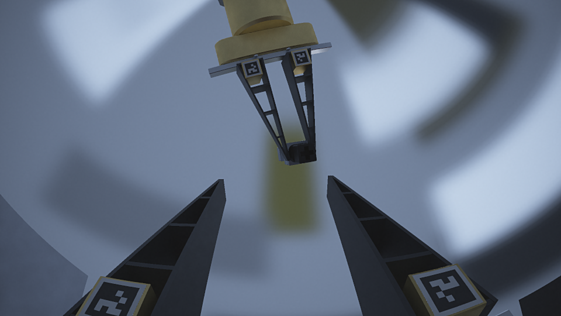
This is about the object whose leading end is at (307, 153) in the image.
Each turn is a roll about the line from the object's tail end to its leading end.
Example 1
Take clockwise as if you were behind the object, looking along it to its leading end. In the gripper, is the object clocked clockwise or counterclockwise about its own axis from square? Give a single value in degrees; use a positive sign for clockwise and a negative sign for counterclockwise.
-7
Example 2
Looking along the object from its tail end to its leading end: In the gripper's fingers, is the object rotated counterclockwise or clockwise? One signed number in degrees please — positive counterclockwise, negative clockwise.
+7
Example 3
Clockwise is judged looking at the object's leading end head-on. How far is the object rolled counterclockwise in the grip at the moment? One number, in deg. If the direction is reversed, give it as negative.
-7
